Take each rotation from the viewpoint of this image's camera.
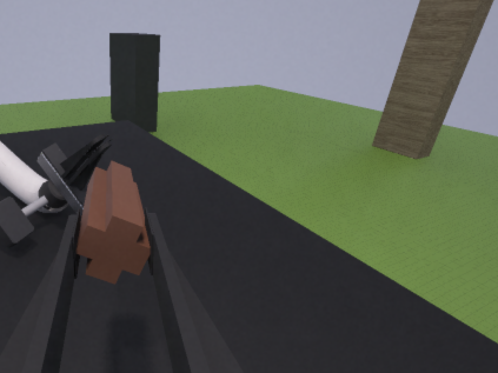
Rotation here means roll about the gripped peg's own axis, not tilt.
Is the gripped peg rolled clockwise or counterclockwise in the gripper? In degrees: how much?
clockwise, 24 deg
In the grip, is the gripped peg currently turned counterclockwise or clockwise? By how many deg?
clockwise, 24 deg
